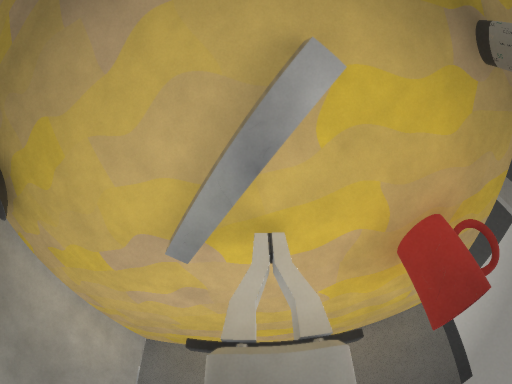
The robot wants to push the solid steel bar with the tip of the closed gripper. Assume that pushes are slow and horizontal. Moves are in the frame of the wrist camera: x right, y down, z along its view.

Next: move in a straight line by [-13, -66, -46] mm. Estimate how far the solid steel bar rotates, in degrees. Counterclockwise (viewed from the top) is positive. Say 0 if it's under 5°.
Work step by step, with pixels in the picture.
The push goes from [269, 238] to [249, 134].
In the picture, it goes mostly up.
The center of mass is at [228, 178].
The push's line passes right of the center of mass.
Pushing up, right of the center of mass, turns it counterclockwise.
Answer: 14
